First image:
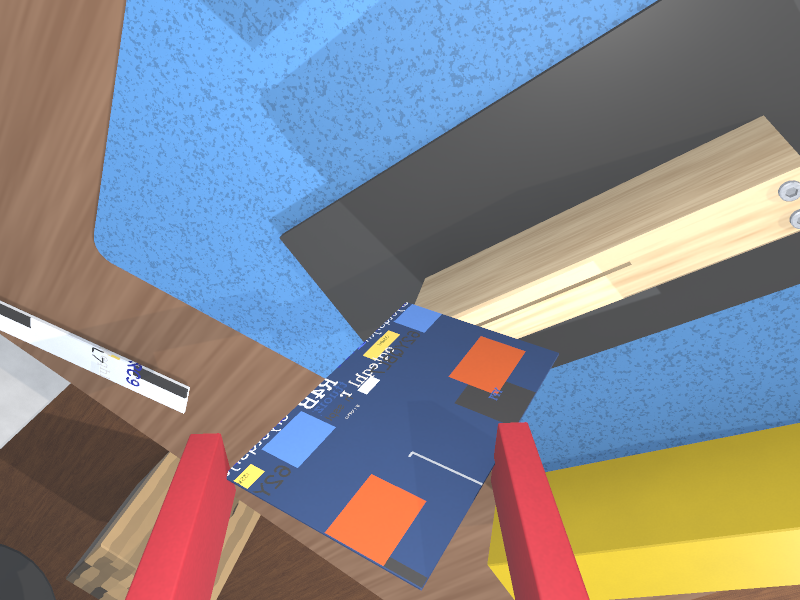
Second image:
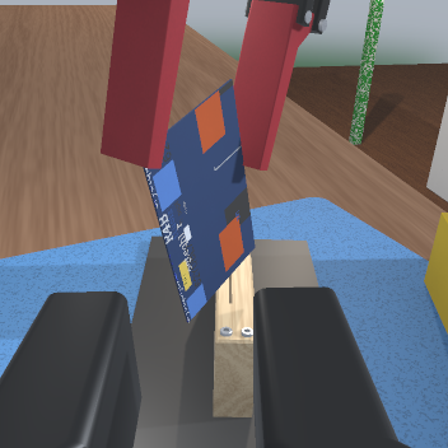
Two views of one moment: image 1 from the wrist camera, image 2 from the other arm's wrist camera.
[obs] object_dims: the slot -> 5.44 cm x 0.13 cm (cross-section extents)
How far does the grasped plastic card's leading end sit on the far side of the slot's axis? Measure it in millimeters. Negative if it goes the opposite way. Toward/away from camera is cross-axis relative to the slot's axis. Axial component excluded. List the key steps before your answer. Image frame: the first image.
The first image: tip at (478, 326), slot at (547, 297)
The second image: tip at (222, 283), slot at (230, 273)
Let g be the gap along the axis, d the offset away from the first image's camera, and s the offset to the right in the first image
s ≈ -20.1 mm
In the first image it looks 11.2 mm out along the axis: 0.54 g + 0.84 d + 0.08 s = 11.2
In the second image it looks -4.7 mm out along the axis: 0.86 g - 0.29 d + 0.42 s = -4.7
Solving: g = 7.8 mm, d = 10.2 mm
So: 10.2
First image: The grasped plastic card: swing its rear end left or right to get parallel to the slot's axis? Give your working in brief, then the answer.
Tip at (478, 326)
50 mm back along its center line: (398, 424)
If it were straight, that would be at (450, 440)
The difference has a component of 55.1 px left
At about 3.84 px/mm, that's 55.1 / 3.84 = 14.3 mm
Its rear end leans asin(14.3 / 50) = 17° that way, so its tip points right
So: right
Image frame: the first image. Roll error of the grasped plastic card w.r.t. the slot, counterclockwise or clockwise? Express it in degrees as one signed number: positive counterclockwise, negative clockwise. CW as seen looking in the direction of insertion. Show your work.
Across its tip, its midline runs from (410, 304) to (554, 352)
Matched to the slot, that would run from (421, 342) to (546, 307)
So it's rolled about 36° clockwise
So: -36
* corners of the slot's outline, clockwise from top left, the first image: (476, 324), (626, 262), (628, 266), (478, 327)
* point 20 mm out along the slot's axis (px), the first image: (544, 334)
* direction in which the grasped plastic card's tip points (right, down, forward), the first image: [0.51, -0.48, 0.71]
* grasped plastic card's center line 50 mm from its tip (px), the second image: (205, 195)
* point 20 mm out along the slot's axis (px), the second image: (231, 237)
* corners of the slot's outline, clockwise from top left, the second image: (228, 248), (230, 248), (232, 302), (229, 302)
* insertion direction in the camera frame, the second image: [-0.02, 0.85, 0.53]
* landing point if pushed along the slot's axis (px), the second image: (222, 297)
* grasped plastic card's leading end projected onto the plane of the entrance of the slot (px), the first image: (481, 313)
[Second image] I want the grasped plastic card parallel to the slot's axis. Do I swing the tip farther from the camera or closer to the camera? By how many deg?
closer, 14°
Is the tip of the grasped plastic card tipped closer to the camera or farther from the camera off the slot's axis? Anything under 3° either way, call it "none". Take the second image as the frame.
farther
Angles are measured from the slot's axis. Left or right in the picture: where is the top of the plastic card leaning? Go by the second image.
Left
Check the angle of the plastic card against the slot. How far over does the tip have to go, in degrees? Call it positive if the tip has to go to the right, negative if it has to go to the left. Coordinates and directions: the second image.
-10°
